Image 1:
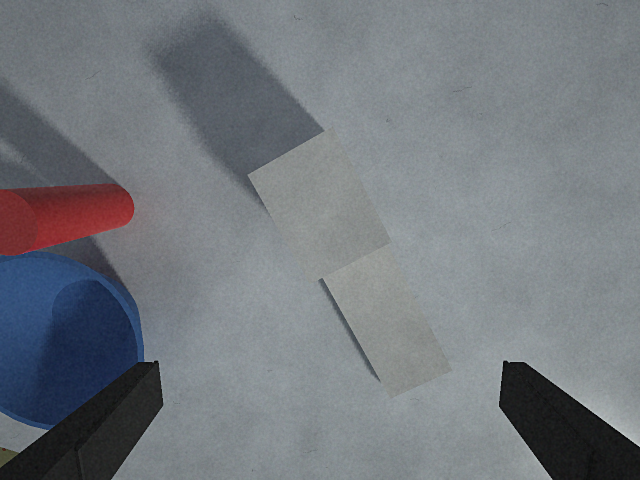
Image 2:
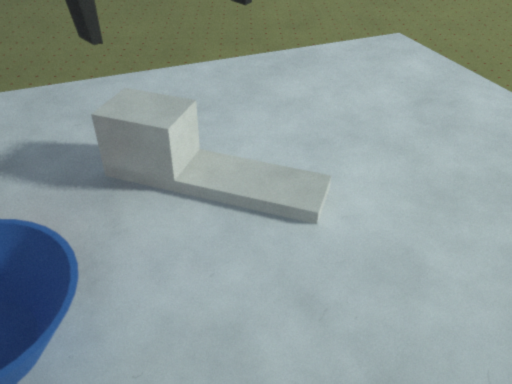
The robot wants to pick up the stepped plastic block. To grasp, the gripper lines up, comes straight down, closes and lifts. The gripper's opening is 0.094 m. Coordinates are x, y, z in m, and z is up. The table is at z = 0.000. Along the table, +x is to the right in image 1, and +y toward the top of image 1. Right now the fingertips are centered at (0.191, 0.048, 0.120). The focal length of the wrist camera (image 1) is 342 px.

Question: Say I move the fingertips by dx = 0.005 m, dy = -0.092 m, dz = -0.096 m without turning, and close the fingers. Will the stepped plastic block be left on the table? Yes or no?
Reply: Yes

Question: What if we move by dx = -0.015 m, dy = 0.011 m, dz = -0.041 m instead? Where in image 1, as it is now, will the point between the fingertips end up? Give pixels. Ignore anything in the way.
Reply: (288, 294)

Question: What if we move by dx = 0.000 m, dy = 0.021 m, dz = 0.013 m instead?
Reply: (329, 334)

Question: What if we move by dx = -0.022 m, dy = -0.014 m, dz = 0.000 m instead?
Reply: (253, 426)

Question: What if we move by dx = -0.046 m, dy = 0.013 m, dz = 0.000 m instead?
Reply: (161, 336)

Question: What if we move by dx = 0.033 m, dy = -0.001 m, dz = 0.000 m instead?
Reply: (447, 389)

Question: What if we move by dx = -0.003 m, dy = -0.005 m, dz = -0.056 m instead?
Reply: (321, 315)

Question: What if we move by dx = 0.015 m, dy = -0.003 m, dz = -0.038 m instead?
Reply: (367, 331)
